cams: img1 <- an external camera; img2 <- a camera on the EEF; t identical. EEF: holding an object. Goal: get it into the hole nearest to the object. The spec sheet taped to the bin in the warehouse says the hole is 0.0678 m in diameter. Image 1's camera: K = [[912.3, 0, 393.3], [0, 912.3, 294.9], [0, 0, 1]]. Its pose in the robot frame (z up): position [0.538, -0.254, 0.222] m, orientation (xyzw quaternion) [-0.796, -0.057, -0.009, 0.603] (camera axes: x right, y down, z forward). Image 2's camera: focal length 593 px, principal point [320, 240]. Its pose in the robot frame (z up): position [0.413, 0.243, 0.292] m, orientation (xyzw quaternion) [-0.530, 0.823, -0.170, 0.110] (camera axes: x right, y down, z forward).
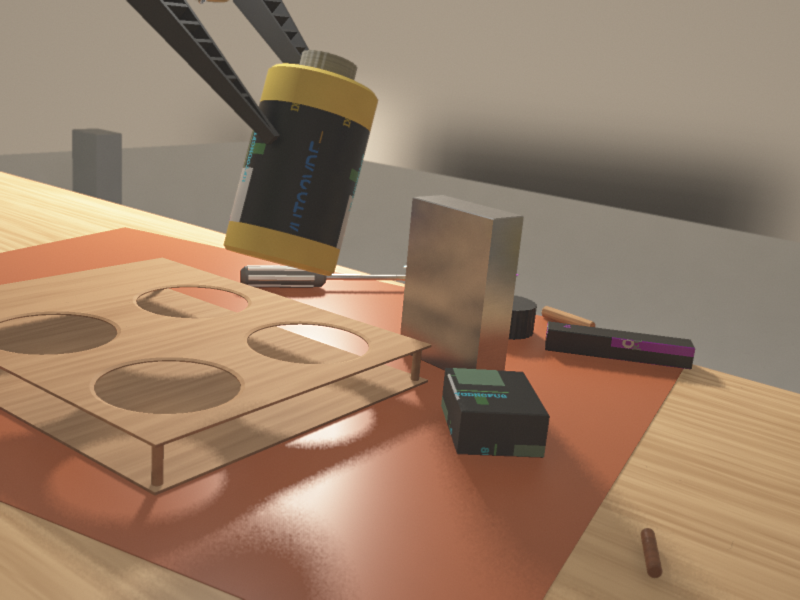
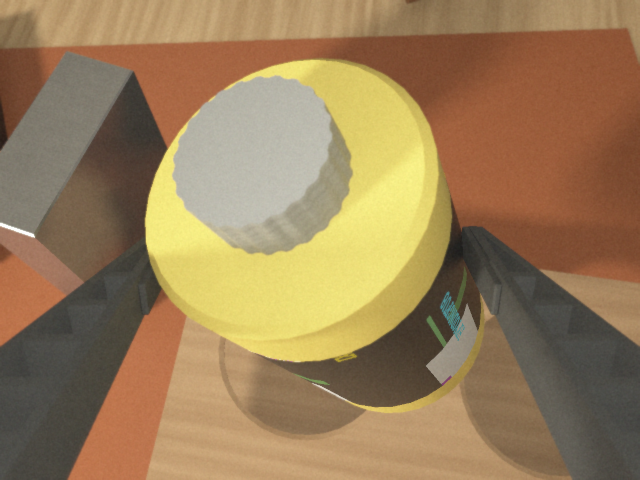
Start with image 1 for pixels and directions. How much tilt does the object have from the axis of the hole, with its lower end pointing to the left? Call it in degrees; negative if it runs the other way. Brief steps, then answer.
Lower end at [278, 263]
50 mm back along its center line: [302, 169]
If it were straight, that would be at [283, 166]
The difference has a component of 18.9 px to the right
At about 1.97 px/mm, that's 18.9 / 1.97 = 9.6 mm
Its upper end leans asin(9.6 / 50) = 11° that way, so its lower end points to the left
Answer: 11
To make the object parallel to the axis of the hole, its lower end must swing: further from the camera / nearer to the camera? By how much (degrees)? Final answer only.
further, 16°
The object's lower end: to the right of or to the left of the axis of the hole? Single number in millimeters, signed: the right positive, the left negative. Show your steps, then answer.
Lower end at [278, 263], hole at [308, 341]
Gap along the axis ≈ 49.6 mm
Pushed straight in, it lands at [273, 353]
Its miss has a component of 33.8 px to the left
Scale that way ≈ 1.84 px/mm
Offset = 33.8 / 1.84 = 18.4 mm
Answer: -18.4
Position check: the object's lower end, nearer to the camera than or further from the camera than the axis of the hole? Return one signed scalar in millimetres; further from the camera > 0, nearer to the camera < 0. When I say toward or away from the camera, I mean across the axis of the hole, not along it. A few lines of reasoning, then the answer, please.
Image 1: lower end at [278, 263], hole at [308, 341]
Image 2: lower end at [391, 320], hole at [307, 347]
Let g be the gap along the axis, d the offset away from image 1's camera, and s the offset to the right in image 1
s ≈ -18.4 mm
In image 1 it looks 39.5 mm out along the axis: 0.94 g + 0.33 d + 0.01 s = 39.5
In image 2 it looks 28.2 mm across the axis (right is positive): -0.88 d - 0.48 s = 28.2
Solving: g = 49.9 mm, d = -22.0 mm
Answer: -22.0
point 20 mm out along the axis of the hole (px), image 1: [310, 307]
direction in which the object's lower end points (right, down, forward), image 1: [-0.25, 0.97, -0.01]
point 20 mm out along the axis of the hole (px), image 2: [306, 334]
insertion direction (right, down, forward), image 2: [0.00, 0.40, 0.92]
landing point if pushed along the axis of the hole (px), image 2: [378, 354]
